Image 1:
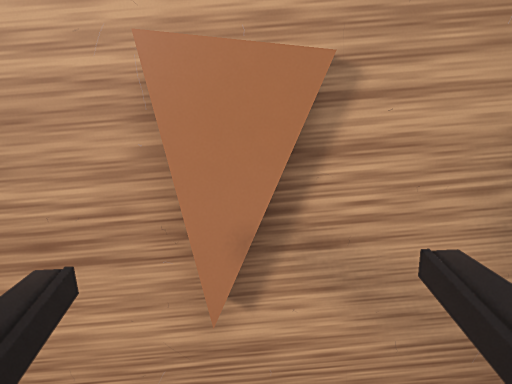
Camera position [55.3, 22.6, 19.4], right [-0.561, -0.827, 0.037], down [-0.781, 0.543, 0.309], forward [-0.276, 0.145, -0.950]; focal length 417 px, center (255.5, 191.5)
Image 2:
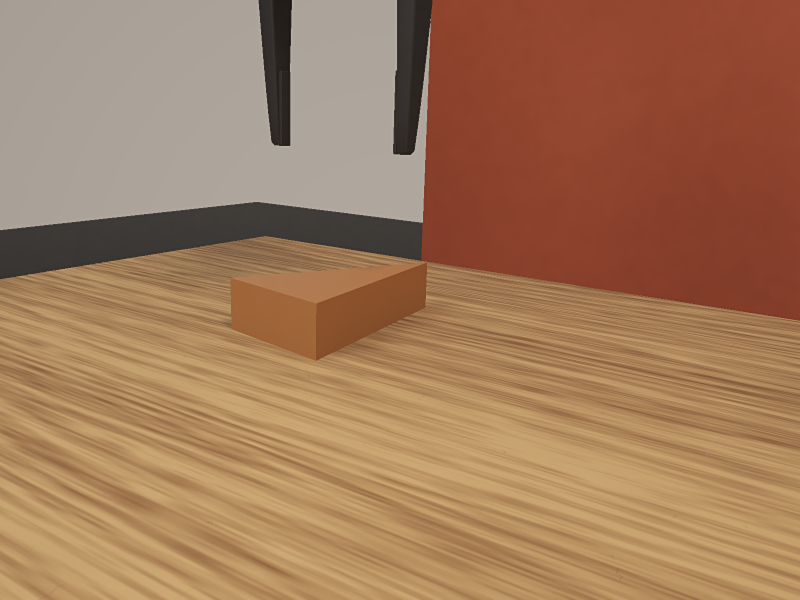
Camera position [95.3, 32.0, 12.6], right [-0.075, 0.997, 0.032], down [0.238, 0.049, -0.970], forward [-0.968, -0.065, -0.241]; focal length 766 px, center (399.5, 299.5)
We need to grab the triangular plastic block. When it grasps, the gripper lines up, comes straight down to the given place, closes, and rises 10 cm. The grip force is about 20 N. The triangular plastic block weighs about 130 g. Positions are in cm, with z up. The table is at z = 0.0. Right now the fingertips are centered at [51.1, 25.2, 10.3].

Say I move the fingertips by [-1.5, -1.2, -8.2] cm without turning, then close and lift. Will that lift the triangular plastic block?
No

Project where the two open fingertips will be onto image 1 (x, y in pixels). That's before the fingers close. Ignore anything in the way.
[192, 194] and [382, 185]

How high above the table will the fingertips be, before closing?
2.1 cm

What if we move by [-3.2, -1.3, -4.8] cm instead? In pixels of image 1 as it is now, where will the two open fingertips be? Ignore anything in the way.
[211, 257] and [434, 246]
